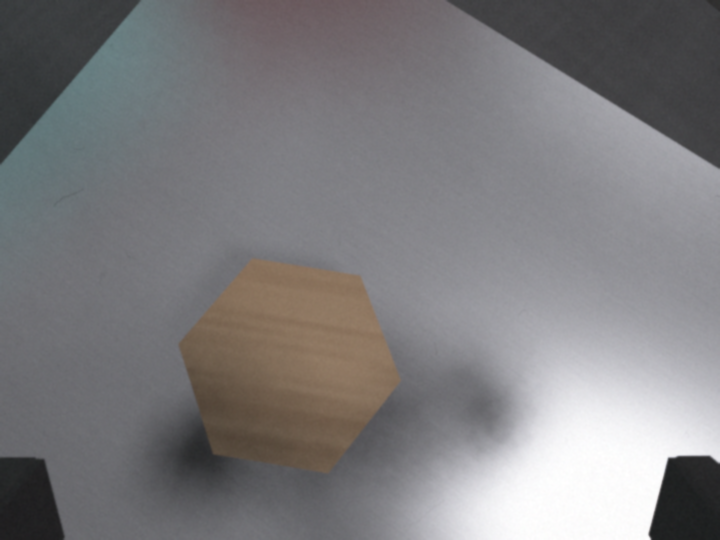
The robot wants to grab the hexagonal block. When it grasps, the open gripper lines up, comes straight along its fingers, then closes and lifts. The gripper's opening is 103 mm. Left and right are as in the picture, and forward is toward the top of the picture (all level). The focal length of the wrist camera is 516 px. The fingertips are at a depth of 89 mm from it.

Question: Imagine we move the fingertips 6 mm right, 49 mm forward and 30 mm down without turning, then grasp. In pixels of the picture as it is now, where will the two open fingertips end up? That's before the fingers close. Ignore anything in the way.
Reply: (170, 252) and (590, 252)

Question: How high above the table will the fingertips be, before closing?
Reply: 20 mm

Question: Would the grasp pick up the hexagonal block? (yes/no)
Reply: no

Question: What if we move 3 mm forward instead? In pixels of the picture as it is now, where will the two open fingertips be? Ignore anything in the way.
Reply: (58, 477) and (653, 475)
